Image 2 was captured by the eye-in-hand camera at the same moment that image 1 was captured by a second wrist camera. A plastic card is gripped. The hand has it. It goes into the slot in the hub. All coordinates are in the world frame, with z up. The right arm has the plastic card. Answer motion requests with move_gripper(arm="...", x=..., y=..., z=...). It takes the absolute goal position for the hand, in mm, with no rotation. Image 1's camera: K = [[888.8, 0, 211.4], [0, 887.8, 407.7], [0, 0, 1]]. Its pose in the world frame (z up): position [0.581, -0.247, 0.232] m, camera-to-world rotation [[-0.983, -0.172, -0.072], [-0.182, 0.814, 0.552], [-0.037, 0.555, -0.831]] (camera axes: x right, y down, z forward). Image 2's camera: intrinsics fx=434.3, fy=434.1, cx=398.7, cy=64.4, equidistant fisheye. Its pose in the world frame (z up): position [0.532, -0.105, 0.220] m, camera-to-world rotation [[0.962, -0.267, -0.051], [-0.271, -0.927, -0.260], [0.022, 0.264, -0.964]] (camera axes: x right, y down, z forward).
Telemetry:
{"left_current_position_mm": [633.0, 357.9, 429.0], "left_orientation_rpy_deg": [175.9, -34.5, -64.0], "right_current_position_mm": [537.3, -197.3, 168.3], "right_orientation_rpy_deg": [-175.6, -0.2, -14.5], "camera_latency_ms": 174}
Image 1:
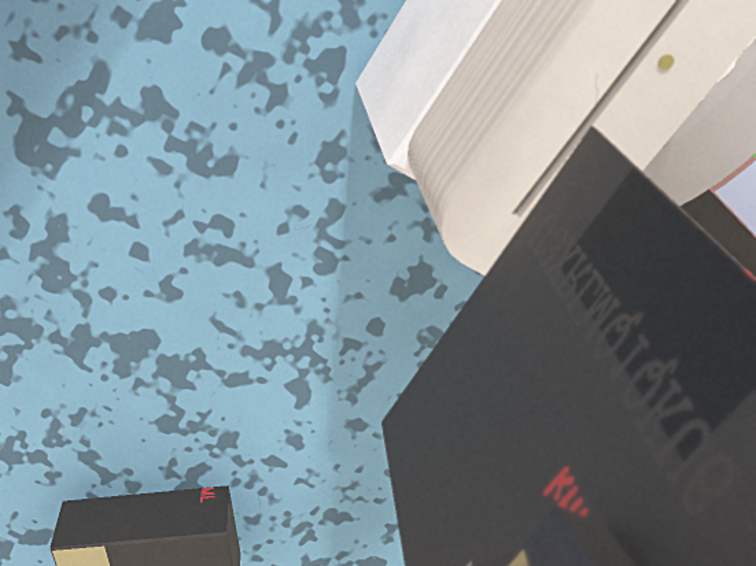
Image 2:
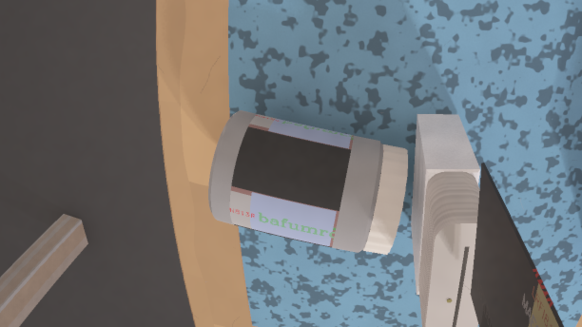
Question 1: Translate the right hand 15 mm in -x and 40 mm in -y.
move_gripper(arm="right", x=522.3, y=-237.3, z=168.3)
